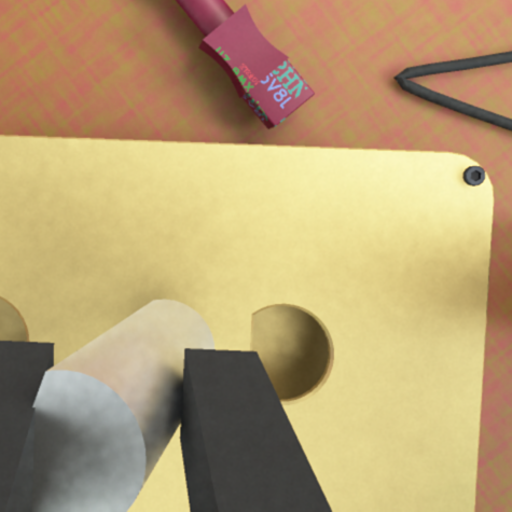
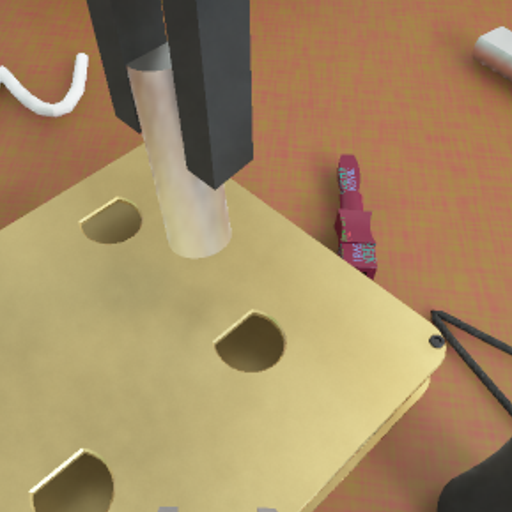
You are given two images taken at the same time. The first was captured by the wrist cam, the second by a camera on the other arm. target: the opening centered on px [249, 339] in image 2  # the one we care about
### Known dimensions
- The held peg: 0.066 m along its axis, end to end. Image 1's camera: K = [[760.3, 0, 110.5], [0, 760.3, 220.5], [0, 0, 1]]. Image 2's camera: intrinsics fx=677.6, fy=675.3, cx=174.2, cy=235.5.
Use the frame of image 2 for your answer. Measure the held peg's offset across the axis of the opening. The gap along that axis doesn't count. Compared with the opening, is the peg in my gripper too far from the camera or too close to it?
It's too far from the camera.
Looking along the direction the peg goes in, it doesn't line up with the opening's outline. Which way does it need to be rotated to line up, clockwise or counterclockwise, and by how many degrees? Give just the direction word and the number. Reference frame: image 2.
counterclockwise 19
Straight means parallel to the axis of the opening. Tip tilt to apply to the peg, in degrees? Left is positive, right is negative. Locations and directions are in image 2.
+10°
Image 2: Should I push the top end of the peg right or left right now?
Right
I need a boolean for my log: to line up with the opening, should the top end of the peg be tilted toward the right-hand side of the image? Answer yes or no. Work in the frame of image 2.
yes
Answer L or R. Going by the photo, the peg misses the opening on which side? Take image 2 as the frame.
L
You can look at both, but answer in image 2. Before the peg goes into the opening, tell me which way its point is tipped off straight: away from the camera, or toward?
Toward
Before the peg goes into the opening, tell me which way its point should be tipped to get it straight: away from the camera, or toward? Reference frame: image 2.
Away
